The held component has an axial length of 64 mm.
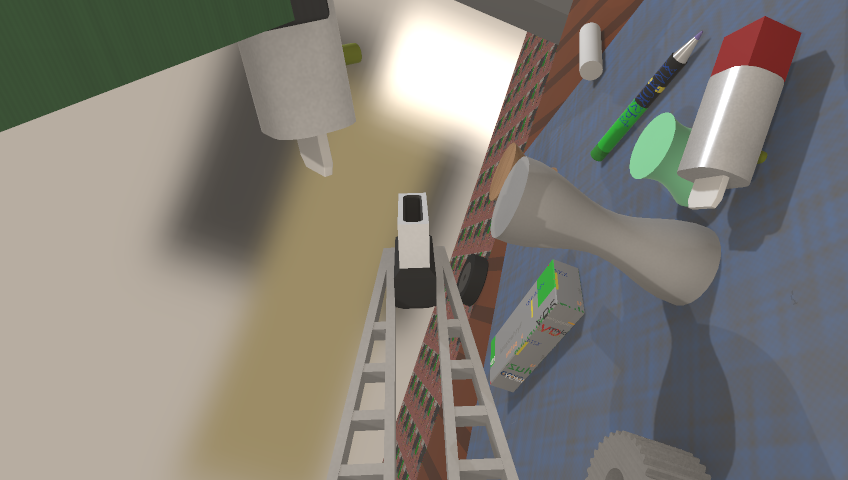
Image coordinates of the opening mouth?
(412, 207)

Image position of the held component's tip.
(318, 170)

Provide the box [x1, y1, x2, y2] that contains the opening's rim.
[405, 195, 421, 221]

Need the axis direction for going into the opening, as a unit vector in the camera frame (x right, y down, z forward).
[0.02, 0.89, 0.45]

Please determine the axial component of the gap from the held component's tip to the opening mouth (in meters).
0.0113

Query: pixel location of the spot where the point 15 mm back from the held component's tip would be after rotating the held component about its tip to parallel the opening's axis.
(311, 106)

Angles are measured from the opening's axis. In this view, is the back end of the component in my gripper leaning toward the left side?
Yes

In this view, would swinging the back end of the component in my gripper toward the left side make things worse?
Yes

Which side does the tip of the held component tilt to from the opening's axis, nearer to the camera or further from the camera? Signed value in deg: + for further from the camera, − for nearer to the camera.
-1

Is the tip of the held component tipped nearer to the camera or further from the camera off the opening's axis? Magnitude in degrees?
1° nearer

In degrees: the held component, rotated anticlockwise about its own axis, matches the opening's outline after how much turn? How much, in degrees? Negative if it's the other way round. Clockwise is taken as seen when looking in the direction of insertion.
-31
